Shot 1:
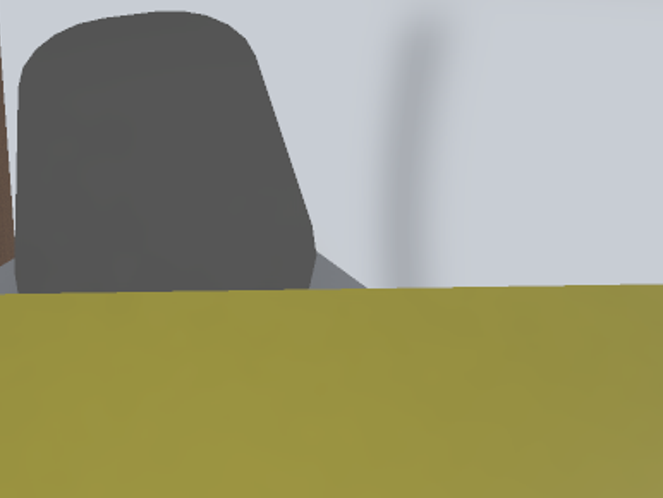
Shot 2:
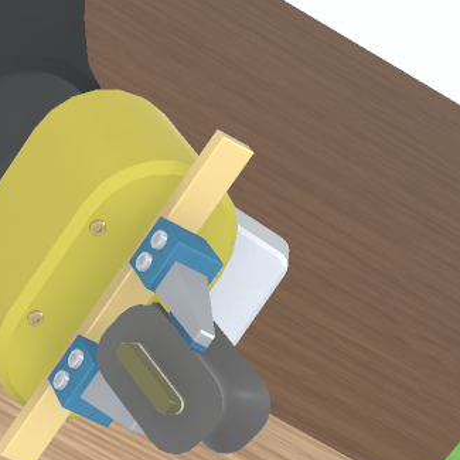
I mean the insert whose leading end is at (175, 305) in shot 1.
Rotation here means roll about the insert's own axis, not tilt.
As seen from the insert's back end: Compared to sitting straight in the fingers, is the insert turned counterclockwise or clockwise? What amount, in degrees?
counterclockwise, 9°
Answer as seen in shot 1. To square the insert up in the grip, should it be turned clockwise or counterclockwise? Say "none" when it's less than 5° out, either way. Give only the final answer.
clockwise
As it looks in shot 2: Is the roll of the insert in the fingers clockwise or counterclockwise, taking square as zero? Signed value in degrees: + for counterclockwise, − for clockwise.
-9
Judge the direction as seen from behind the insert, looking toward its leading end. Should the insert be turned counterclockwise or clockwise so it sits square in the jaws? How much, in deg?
clockwise, 9°
